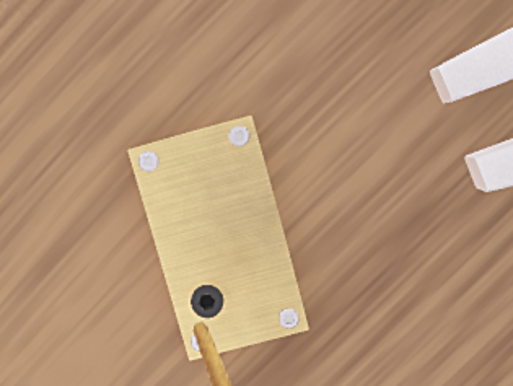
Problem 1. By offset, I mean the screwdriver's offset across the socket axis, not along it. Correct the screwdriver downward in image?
No
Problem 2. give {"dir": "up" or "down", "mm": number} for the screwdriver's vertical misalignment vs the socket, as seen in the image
{"dir": "down", "mm": 4}
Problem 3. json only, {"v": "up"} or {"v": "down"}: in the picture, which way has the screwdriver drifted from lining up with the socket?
{"v": "down"}
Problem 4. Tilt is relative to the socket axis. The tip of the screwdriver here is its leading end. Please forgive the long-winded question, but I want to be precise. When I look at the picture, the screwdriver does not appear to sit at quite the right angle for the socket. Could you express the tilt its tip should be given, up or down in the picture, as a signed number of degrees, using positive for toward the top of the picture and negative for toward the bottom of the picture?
-2°
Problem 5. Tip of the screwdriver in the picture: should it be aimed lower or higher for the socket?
lower
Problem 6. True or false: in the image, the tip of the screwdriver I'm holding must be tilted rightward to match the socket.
True
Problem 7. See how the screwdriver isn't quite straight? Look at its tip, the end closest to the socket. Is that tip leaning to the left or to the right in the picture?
Left
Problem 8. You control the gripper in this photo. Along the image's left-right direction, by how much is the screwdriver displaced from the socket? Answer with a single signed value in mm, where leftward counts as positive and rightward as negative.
+1 mm
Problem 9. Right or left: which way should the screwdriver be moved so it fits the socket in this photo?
right
